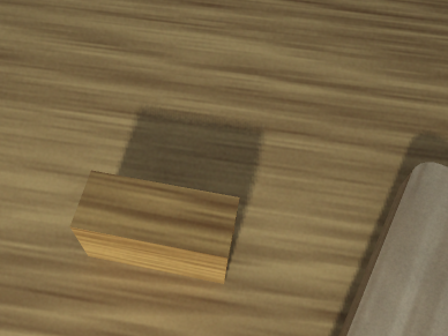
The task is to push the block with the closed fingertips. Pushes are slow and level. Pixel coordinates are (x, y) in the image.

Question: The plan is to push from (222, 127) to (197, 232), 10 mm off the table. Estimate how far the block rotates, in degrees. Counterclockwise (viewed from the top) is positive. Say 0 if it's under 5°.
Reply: -28
